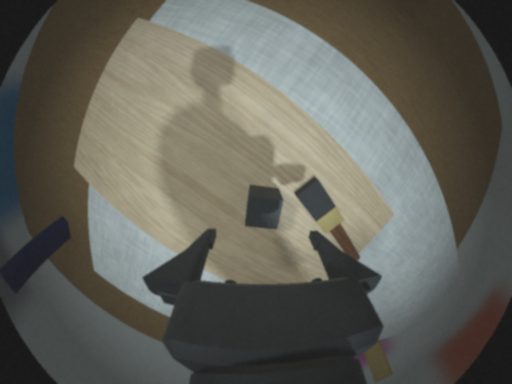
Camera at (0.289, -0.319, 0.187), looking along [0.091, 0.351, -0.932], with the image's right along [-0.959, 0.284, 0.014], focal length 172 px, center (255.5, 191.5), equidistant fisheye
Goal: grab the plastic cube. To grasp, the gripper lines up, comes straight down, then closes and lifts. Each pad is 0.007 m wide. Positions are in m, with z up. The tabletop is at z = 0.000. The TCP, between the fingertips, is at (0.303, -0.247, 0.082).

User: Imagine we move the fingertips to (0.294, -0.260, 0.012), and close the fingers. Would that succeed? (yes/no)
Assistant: no

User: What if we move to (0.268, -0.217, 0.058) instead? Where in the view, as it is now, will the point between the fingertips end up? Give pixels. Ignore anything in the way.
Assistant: (306, 233)

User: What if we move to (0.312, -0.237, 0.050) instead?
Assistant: (255, 223)

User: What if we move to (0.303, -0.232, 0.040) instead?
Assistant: (265, 220)

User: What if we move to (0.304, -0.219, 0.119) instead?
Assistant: (275, 295)

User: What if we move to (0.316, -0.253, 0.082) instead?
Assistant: (243, 231)

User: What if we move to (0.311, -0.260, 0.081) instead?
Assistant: (247, 220)

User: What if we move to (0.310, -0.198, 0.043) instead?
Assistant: (266, 249)

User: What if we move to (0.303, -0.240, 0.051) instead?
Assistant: (263, 219)
